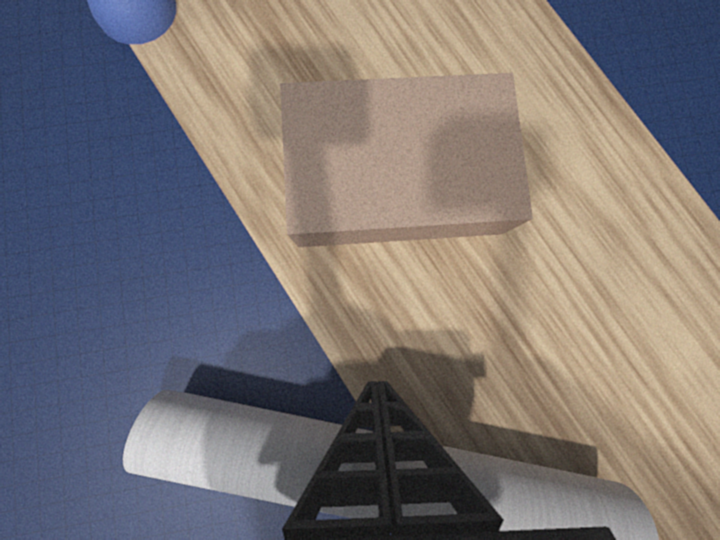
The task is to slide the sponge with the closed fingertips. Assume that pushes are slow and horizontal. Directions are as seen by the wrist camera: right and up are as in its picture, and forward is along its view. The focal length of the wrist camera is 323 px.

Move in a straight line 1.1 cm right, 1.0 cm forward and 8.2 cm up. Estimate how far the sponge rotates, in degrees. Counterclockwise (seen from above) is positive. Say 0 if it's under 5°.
0

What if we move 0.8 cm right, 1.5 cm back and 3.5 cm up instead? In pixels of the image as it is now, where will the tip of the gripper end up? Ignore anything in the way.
(402, 306)

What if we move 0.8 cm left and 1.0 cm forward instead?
(356, 380)

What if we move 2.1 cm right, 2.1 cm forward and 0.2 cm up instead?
(420, 368)
